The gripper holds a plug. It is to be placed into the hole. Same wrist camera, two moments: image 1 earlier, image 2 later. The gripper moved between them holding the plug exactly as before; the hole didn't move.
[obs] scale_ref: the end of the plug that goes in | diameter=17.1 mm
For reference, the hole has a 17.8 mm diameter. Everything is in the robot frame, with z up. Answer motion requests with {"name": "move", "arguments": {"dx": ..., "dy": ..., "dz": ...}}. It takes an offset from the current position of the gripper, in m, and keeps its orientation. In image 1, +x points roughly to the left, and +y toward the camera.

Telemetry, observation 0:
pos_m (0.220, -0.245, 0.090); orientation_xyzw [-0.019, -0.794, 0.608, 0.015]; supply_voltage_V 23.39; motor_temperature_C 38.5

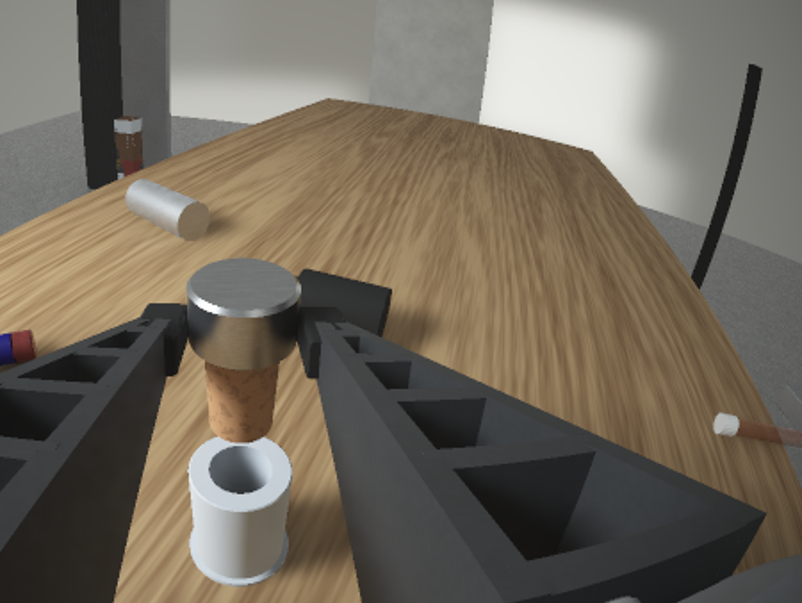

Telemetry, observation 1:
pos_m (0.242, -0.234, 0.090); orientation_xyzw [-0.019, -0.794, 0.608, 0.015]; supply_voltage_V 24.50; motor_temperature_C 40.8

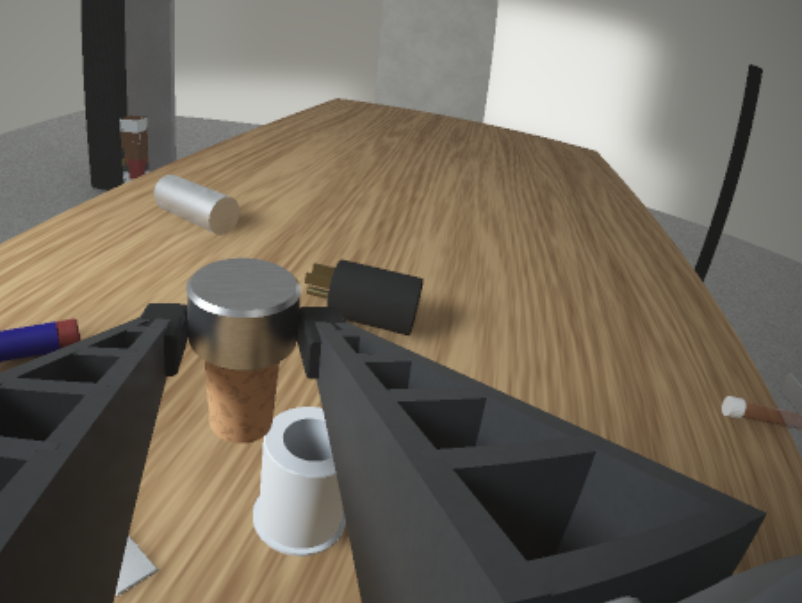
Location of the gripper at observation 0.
(0.220, -0.245, 0.090)
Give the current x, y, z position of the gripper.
(0.242, -0.234, 0.090)
